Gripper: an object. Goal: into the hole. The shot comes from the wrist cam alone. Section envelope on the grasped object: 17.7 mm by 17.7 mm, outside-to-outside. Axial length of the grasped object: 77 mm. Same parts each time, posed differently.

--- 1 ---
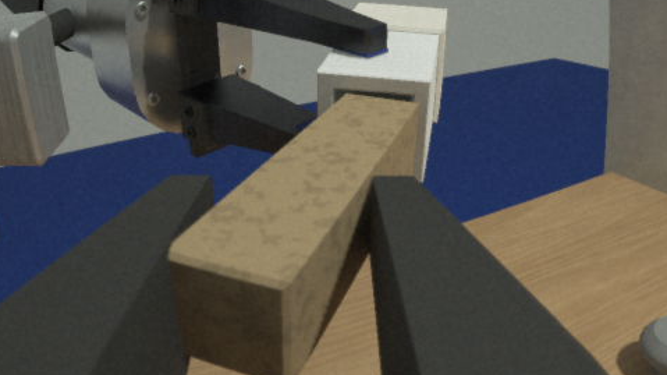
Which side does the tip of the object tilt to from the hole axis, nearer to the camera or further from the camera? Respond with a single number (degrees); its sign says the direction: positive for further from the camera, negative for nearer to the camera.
4
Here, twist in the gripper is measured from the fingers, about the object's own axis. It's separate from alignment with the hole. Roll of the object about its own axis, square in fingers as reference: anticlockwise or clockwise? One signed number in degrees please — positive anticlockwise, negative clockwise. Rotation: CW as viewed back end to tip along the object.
-2
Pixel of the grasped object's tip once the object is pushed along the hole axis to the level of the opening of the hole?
[382, 129]
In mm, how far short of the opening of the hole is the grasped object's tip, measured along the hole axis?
1.9 mm

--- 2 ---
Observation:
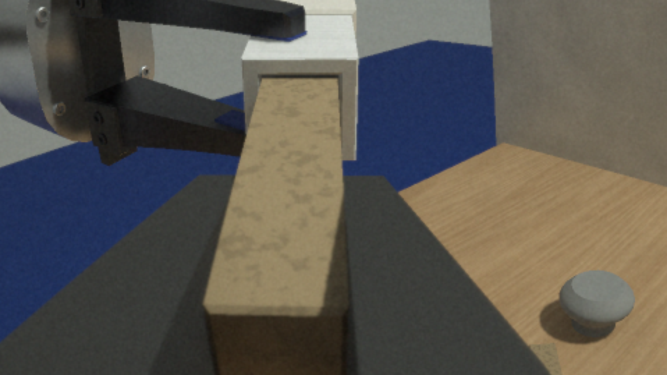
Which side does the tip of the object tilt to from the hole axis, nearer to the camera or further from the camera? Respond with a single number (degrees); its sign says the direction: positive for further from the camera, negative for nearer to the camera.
0
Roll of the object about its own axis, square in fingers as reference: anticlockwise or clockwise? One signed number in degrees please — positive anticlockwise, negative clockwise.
0
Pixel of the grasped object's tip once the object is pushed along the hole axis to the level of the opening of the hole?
[300, 111]
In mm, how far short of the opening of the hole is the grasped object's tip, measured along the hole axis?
0.1 mm

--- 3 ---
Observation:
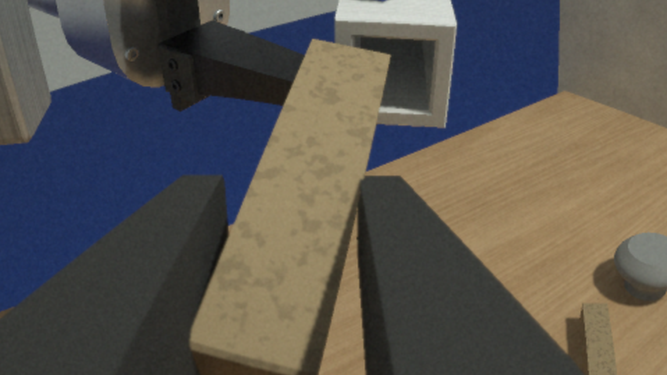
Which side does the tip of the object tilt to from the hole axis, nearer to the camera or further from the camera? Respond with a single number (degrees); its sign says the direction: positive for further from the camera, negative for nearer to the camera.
-7
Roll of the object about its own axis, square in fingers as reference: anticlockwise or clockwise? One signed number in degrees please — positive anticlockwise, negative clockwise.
-6
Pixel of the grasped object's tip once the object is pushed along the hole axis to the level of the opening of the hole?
[347, 73]
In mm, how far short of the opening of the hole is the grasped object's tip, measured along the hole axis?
1.9 mm

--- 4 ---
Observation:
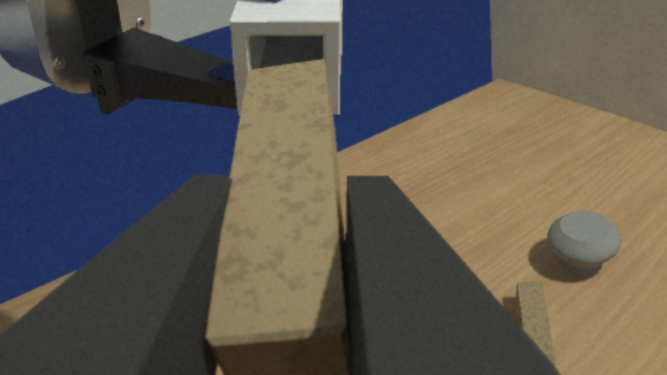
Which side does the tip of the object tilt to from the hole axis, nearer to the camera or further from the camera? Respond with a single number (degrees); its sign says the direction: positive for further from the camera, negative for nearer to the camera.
1
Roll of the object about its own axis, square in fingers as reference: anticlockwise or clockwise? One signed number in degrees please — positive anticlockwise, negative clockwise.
8
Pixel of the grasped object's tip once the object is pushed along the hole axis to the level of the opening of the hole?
[294, 72]
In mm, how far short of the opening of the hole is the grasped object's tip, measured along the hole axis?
12.3 mm

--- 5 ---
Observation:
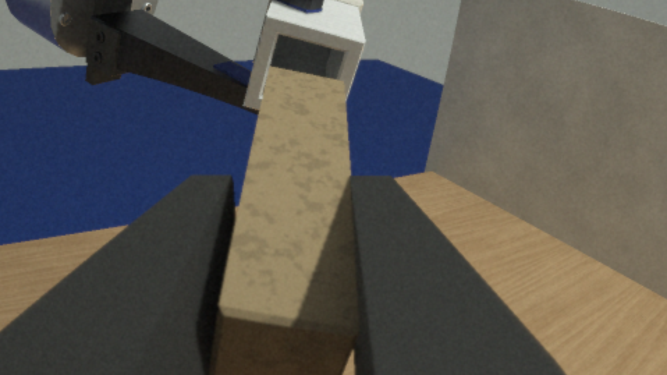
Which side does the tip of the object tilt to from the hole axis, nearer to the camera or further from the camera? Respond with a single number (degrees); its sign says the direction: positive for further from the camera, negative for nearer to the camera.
-2
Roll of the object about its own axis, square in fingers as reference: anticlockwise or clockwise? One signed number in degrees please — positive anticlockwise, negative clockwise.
-13
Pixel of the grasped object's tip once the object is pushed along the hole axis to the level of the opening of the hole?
[302, 75]
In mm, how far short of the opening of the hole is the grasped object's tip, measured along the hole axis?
20.5 mm

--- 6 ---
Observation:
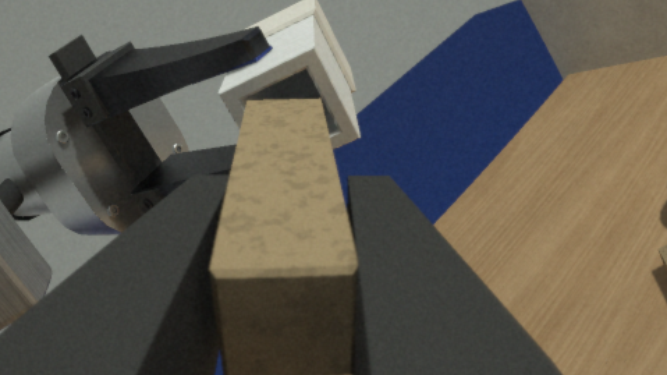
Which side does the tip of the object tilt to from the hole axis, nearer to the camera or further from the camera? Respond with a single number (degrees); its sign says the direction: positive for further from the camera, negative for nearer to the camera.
4
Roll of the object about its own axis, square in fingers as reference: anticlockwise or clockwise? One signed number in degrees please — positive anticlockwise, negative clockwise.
0
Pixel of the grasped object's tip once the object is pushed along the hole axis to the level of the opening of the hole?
[285, 122]
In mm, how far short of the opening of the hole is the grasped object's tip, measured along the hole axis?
7.6 mm
